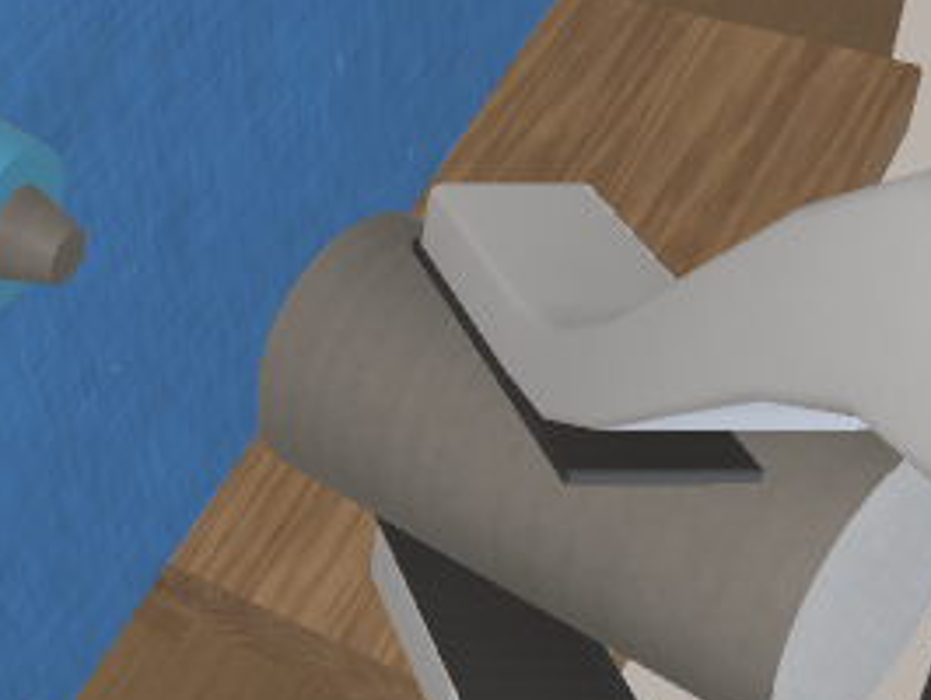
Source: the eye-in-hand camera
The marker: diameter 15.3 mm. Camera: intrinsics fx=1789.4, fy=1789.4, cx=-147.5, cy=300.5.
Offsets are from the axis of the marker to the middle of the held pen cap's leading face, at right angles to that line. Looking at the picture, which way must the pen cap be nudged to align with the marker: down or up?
Down

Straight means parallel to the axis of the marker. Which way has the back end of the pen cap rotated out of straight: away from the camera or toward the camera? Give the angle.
Toward the camera, 17°

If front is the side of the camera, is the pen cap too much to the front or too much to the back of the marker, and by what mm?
Too much to the back, 4 mm.
